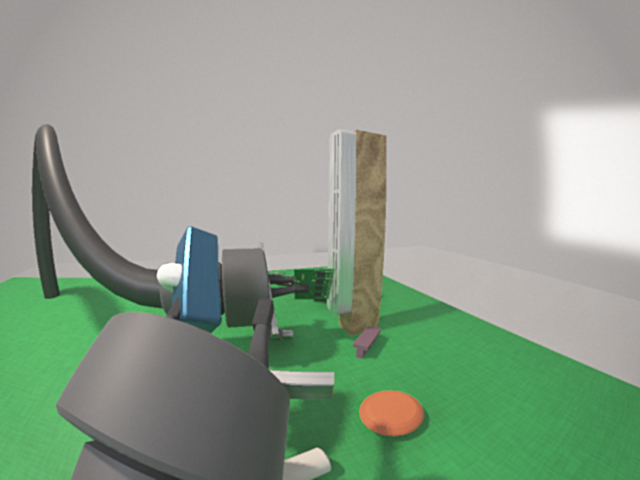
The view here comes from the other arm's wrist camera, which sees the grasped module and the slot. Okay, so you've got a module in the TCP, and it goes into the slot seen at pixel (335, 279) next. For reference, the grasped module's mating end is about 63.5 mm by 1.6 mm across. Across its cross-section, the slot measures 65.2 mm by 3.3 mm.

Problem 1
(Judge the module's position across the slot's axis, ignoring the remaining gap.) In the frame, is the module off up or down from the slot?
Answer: down
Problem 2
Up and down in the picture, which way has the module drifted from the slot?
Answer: Down
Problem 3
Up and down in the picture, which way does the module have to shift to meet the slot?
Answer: Up
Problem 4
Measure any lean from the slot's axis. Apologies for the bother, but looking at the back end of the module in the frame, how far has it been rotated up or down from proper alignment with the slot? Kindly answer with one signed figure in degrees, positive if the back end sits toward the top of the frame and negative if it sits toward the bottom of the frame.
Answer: +6°
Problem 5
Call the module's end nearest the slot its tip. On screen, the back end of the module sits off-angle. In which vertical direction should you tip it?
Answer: Down
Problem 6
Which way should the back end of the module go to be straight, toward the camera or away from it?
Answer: Toward the camera, by 16°.
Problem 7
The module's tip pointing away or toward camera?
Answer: toward
